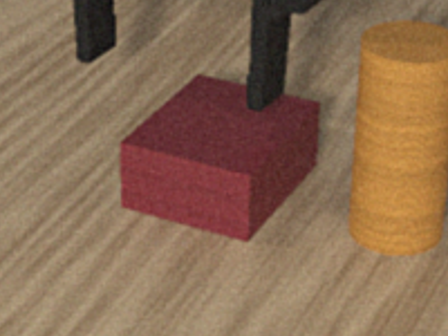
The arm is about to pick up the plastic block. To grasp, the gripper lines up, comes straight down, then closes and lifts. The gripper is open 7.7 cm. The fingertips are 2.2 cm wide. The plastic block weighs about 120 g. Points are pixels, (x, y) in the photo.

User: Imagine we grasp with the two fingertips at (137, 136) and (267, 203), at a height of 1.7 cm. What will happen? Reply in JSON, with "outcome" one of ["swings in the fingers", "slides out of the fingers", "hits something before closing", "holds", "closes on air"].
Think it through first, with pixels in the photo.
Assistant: Way in: clear.
The fingers overlap it by 1.4 cm from their tips.
Width at the pads: 6.7 cm
Once gripped, the pads press on it about 10° from head-on.
Weight: about 120 g
Center of mass: (221, 154), 1.9 cm horizontally from the middle of where it's gripped
The pads can hold that.
Answer: {"outcome": "holds"}
